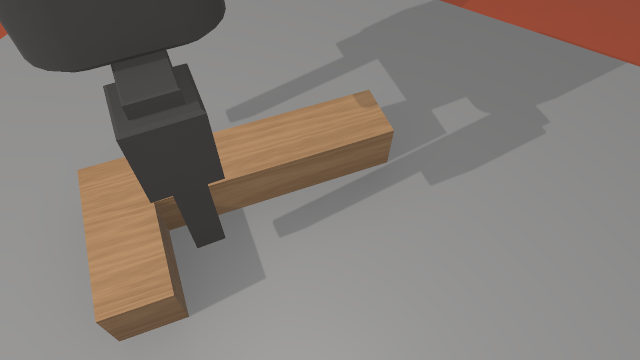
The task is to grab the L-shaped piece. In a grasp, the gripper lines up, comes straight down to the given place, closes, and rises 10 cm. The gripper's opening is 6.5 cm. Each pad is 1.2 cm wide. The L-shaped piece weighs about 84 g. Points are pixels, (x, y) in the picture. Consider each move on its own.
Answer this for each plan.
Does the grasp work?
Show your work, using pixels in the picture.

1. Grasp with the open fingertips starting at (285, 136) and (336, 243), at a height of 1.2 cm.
Way in: a finger hits the L-shaped piece at (272, 116).
Answer: No.

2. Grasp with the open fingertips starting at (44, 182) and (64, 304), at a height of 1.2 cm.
Way in: clear.
Between the pads: nothing. They close 0.9 cm to the side of it.
Answer: No.
